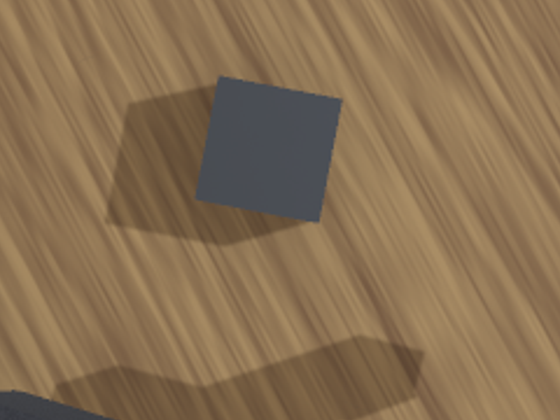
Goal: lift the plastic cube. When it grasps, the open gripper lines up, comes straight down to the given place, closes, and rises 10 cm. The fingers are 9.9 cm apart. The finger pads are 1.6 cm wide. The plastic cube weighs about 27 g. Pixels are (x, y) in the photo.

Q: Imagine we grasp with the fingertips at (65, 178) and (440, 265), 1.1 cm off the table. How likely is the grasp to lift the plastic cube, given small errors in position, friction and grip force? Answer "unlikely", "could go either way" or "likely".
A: likely
